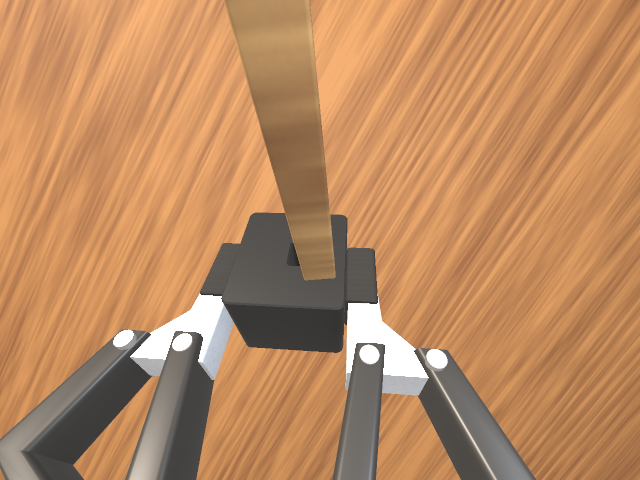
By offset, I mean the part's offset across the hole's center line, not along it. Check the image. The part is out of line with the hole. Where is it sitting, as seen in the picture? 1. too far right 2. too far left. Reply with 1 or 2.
1
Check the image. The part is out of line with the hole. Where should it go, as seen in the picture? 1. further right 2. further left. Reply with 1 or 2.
2
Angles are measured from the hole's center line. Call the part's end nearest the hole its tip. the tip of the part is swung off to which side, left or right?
right
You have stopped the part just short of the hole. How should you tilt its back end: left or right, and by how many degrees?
Right, 3°
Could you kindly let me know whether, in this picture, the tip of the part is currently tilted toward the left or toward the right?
The tip is tilted toward the right.
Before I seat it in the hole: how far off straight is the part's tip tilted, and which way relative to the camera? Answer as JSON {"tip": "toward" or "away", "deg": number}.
{"tip": "away", "deg": 7}
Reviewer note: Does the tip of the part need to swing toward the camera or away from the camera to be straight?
The tip needs to swing 7° toward the camera.
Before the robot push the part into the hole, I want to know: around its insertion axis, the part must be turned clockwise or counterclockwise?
Clockwise
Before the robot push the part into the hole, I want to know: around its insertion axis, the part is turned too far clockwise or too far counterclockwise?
Too far counterclockwise
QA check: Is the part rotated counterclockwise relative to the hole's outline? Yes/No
Yes
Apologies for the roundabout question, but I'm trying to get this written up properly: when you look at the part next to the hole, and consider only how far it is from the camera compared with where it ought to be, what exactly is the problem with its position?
It's too close to the camera
